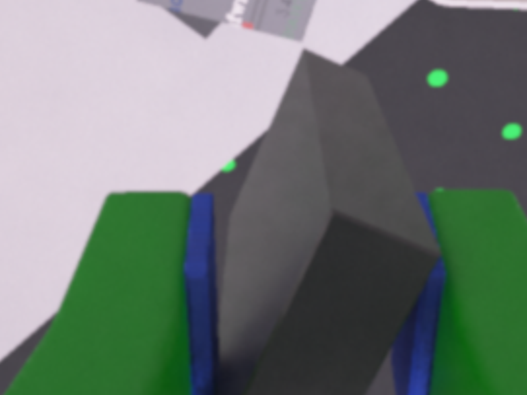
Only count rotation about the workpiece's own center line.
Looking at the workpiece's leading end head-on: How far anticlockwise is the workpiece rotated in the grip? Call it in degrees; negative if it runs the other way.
23
